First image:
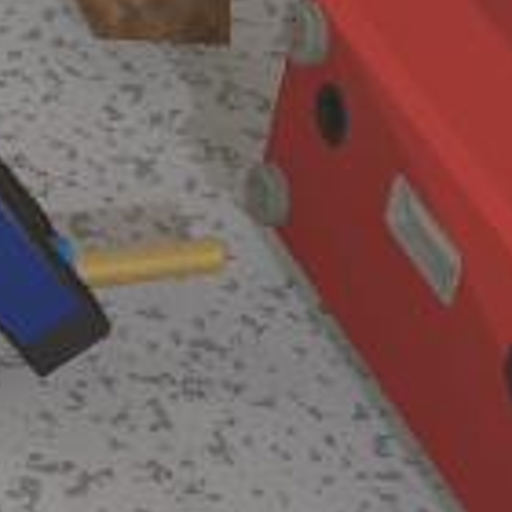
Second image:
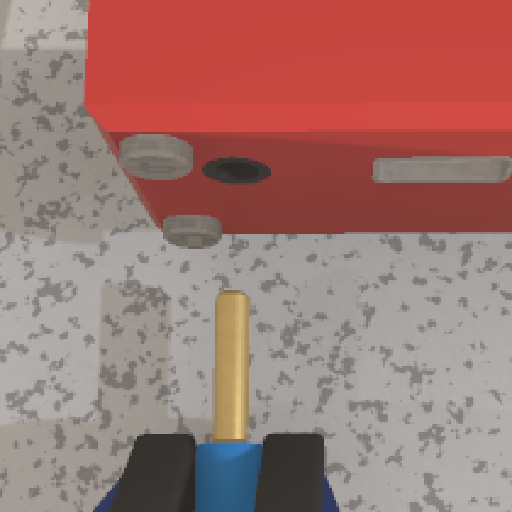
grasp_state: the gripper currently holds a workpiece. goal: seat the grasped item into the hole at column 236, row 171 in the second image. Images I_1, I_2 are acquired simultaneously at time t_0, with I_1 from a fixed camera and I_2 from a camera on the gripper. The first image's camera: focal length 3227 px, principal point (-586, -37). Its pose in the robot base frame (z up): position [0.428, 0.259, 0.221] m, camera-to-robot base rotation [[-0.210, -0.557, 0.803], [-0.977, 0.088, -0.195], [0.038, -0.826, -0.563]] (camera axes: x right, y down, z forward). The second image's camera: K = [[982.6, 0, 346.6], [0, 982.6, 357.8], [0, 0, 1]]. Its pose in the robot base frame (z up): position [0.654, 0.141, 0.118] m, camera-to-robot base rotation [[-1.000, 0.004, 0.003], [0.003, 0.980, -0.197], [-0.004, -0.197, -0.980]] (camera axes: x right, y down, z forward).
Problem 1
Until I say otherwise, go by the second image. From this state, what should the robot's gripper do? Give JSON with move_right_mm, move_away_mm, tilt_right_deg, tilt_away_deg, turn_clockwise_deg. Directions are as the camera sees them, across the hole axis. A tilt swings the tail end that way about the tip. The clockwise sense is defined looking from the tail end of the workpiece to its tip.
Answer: {"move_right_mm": 0.2, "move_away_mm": -19.6, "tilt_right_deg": 0, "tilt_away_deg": 0, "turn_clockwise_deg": 0}
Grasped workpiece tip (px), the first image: (221, 253)
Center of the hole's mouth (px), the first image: (331, 114)
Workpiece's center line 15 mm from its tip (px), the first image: (89, 269)
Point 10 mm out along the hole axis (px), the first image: (240, 124)
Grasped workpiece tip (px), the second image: (232, 292)
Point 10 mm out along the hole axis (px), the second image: (234, 268)
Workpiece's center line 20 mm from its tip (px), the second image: (229, 463)
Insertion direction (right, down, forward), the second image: [0.00, -0.98, 0.20]
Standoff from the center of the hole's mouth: 7.2 mm
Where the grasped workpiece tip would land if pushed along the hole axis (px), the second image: (233, 234)
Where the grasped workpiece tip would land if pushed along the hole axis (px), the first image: (284, 246)
